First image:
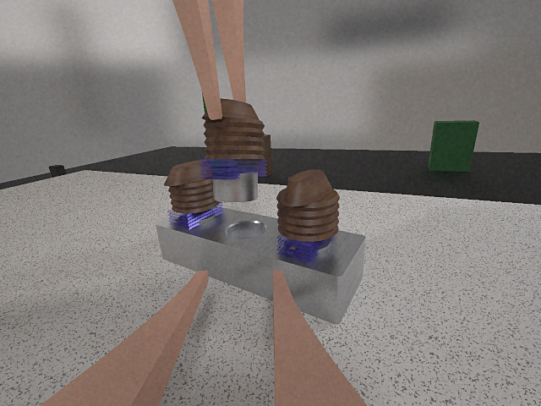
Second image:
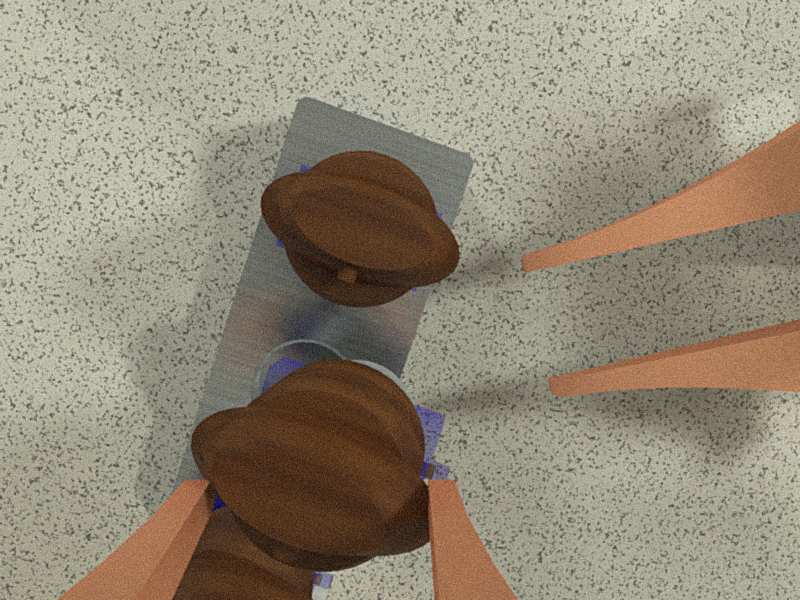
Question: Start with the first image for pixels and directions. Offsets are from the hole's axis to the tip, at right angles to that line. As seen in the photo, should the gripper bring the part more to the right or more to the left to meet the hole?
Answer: It should bring it more to the right.

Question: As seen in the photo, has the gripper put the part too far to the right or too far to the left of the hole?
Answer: It has put it too far to the left.

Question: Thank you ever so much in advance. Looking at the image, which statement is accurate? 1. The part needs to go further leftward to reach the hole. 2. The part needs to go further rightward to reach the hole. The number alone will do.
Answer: 2

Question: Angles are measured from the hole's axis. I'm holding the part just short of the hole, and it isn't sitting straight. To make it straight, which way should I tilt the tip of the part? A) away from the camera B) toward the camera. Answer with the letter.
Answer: A

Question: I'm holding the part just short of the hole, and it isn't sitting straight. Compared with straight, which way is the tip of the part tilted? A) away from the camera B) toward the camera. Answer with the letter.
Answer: B

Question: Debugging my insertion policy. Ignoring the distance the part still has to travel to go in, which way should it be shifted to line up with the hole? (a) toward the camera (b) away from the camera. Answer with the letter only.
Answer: b

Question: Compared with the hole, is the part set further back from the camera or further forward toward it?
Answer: Further forward

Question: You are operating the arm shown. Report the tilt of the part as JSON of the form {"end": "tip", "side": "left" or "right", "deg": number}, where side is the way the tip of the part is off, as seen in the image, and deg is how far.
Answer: {"end": "tip", "side": "left", "deg": 4.4}

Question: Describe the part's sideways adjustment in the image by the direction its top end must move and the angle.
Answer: Left, 4.4°

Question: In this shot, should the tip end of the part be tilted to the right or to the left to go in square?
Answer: It should be tilted to the right.
